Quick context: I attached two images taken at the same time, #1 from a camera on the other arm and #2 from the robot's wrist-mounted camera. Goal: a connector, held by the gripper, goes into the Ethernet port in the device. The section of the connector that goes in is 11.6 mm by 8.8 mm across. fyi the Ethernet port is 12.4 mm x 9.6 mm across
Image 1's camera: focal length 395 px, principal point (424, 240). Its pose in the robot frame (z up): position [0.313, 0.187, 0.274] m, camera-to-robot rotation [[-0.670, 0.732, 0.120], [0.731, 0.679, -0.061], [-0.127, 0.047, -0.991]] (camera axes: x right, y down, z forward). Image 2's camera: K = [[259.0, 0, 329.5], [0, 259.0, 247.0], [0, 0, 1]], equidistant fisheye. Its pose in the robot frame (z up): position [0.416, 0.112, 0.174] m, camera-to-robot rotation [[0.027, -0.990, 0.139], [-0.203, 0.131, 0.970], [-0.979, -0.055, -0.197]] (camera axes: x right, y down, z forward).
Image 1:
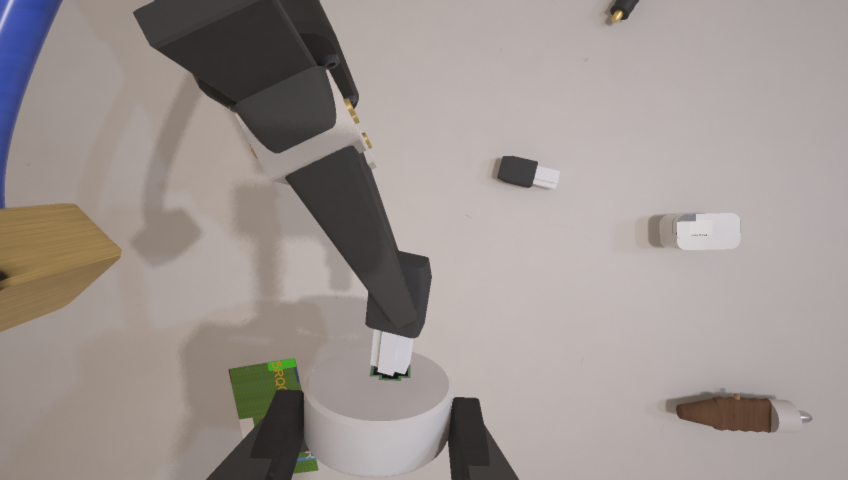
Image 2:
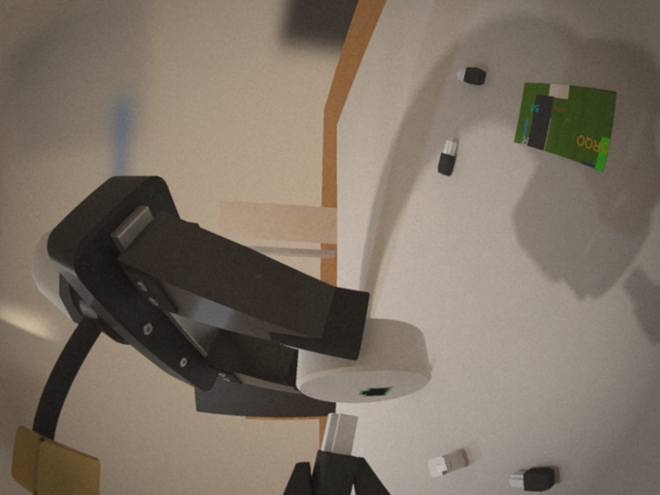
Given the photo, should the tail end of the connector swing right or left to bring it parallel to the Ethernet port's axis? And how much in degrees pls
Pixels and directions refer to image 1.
3.1° left
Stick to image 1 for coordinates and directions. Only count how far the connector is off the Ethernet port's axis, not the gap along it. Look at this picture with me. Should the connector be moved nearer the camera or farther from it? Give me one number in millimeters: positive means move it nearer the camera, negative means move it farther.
-12.7 mm
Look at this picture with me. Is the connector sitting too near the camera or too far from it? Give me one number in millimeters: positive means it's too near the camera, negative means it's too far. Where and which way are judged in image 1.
+12.7 mm
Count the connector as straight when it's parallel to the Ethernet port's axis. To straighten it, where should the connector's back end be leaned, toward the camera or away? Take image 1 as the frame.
It should be leaned away from the camera.
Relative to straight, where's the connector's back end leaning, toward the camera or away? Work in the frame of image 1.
It's leaning toward the camera.
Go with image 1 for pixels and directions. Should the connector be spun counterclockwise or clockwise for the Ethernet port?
Counterclockwise
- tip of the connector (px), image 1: (390, 363)
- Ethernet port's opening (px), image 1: (390, 370)
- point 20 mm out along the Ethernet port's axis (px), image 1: (393, 318)
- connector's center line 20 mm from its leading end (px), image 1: (397, 310)
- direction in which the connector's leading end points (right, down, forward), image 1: [-0.13, 0.93, 0.34]
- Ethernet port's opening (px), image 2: (377, 392)
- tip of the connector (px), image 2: (344, 415)
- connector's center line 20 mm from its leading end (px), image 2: (334, 465)
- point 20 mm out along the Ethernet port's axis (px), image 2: (380, 441)
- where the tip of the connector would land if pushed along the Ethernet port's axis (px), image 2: (344, 393)
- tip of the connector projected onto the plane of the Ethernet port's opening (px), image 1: (388, 389)
